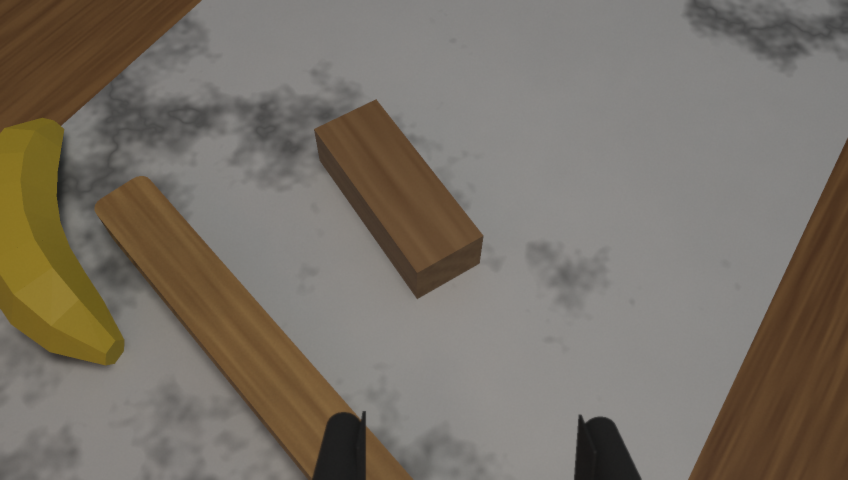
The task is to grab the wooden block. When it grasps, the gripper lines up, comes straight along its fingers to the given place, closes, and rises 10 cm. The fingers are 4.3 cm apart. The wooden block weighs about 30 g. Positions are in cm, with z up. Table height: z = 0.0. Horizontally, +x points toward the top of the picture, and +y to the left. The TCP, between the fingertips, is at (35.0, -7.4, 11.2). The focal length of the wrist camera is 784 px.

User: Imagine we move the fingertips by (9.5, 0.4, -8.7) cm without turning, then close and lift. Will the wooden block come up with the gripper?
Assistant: No.

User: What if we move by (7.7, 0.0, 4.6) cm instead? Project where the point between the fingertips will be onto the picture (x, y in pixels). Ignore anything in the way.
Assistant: (472, 20)
